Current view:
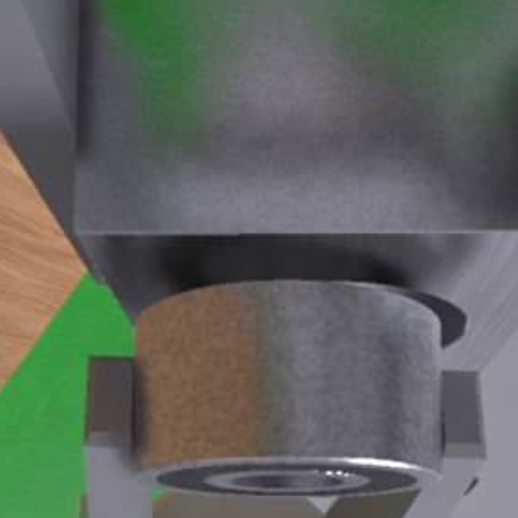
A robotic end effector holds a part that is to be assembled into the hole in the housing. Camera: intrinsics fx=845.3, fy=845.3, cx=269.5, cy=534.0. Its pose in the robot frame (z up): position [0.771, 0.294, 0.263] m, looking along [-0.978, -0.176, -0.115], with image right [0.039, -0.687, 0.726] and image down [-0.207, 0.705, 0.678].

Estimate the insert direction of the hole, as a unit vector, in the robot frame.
[0.14, -0.72, -0.68]

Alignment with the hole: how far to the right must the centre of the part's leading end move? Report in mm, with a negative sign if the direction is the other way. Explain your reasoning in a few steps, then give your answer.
Leading end at (287, 334), hole at (325, 332)
Gap along the axis ≈ 4.8 mm
Pushed straight in, it lands at (287, 303)
Its miss has a component of 38.0 px to the left
Scale that way ≈ 6.36 px/mm
Offset = 38.0 / 6.36 = 6.0 mm
Final answer: 6.0

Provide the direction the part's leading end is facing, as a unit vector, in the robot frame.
[0.15, -0.72, -0.68]

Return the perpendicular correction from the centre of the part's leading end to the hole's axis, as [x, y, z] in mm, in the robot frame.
[-13.9, -6.3, 3.8]

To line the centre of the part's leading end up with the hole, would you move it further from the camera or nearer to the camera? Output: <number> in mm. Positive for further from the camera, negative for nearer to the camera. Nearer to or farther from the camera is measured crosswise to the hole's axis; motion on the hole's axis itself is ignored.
14.6

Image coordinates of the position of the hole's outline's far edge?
(322, 368)

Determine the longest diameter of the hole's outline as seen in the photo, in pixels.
279 px

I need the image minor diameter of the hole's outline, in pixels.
85 px

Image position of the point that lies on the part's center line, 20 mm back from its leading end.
(286, 468)

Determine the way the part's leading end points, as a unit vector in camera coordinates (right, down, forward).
[0.01, -1.00, 0.06]

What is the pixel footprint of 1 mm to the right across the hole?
6.0

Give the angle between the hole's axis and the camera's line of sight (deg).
73°
